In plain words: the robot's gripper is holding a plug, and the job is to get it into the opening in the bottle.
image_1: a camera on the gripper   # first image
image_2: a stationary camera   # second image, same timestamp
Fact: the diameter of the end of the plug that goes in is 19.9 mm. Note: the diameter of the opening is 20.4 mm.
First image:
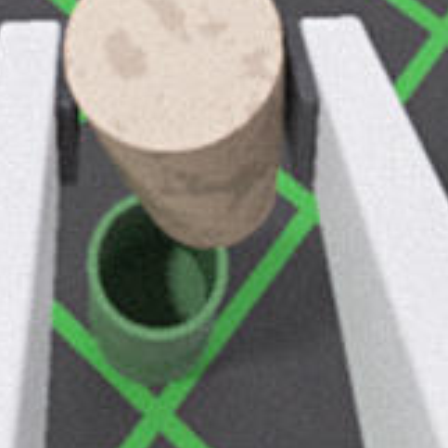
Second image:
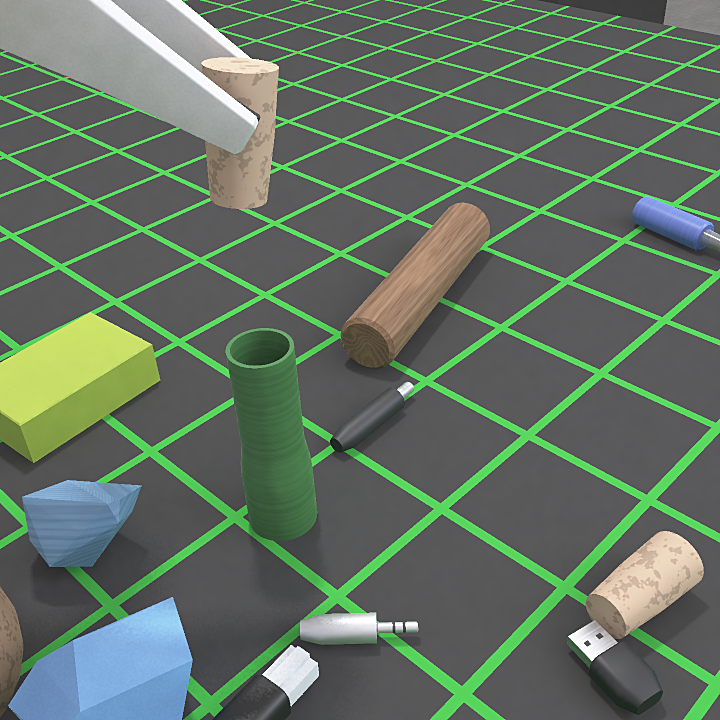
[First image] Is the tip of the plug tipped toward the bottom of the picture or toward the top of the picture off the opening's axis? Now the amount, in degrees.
7° down
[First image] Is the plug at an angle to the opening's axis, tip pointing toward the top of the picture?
no
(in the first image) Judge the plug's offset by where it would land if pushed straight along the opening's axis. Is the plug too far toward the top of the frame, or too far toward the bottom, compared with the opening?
Too far toward the top
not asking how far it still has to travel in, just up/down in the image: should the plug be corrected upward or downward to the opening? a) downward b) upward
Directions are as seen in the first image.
a
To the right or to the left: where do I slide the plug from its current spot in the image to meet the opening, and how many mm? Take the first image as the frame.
To the left, 5.3 mm
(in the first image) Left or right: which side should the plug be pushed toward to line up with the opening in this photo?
left
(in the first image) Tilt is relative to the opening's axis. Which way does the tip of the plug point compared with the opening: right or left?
Right
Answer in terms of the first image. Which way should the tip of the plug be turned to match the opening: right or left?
Left
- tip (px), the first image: (208, 177)
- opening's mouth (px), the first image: (157, 262)
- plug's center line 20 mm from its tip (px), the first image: (191, 115)
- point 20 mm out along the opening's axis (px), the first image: (159, 241)
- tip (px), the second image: (238, 199)
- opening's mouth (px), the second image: (259, 347)
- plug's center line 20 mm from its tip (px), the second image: (239, 131)
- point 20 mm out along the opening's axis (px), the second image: (252, 297)
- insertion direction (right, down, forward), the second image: [0.04, 0.80, 0.60]
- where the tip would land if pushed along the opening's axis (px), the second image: (260, 356)
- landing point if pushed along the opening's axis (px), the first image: (189, 255)
